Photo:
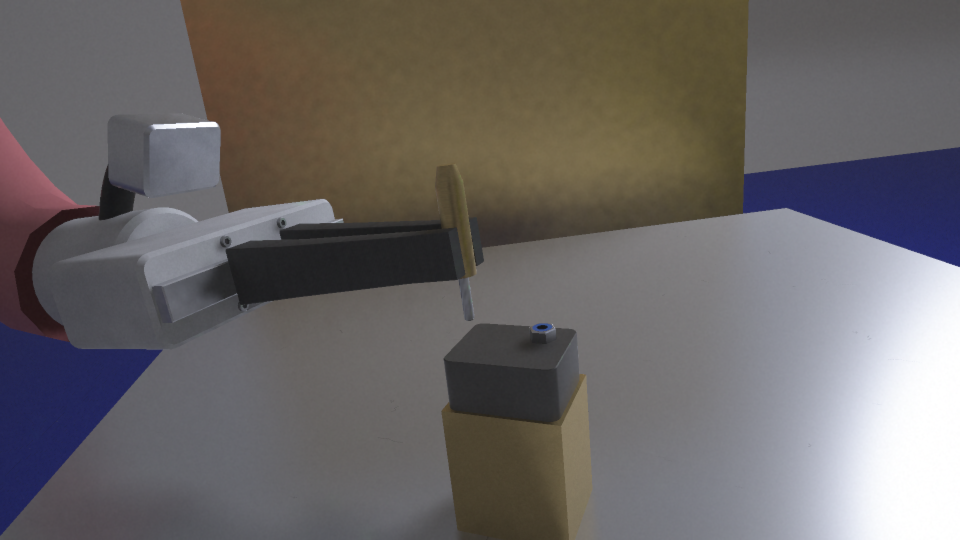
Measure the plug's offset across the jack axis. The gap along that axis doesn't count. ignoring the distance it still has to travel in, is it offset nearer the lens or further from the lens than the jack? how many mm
further from the lens, 5 mm

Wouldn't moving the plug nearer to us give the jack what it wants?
Yes

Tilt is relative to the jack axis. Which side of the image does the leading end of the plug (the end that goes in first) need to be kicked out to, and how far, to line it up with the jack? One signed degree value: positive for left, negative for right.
2°

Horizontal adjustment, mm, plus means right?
27 mm

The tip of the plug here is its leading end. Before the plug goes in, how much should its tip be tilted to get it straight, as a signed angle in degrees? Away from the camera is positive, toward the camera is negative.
+3°

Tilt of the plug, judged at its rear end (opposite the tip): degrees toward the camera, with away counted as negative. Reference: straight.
-3°
